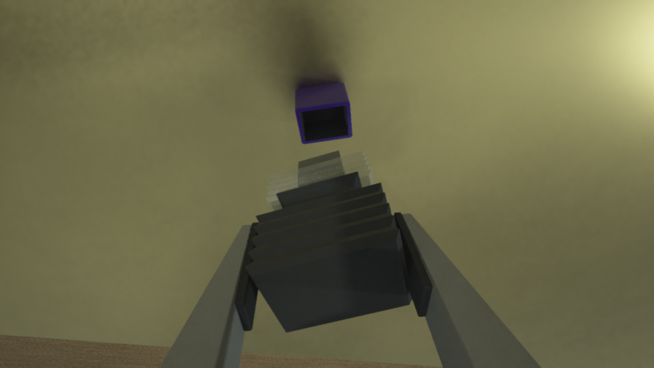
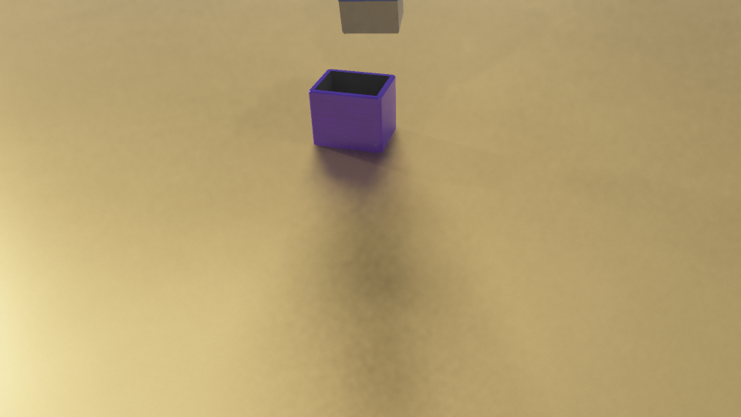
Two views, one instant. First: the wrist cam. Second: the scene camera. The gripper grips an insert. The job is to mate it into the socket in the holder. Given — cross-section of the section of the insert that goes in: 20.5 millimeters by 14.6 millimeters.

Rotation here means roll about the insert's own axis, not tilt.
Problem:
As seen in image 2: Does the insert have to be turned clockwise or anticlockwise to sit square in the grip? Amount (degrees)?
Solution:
clockwise, 13 degrees
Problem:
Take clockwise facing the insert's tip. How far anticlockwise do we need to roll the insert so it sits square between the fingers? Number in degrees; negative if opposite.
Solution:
13
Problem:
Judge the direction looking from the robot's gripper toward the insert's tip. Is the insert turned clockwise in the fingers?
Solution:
no
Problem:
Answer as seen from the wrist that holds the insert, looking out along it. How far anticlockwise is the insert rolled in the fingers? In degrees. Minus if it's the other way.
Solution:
13
